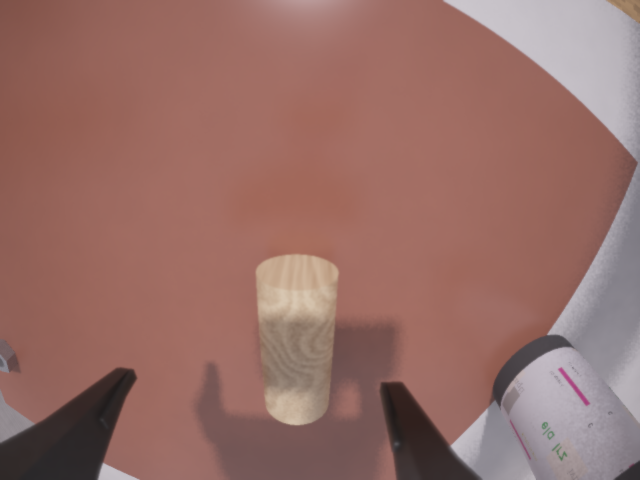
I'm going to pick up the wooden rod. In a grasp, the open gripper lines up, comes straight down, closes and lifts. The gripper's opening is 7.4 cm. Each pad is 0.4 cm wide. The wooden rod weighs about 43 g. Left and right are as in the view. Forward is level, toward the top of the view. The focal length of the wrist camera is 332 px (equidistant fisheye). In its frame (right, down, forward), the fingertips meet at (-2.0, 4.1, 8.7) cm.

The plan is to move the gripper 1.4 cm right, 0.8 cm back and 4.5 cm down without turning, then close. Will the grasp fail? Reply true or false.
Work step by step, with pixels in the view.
Open fingertips: (216, 318) and (394, 320)
Their height above the table: 2.9 cm
Way in: clear.
The fingers overlap it by 0.5 cm from their tips.
They meet a corner or a slope.
That's too steep for friction to hold.
Answer: true
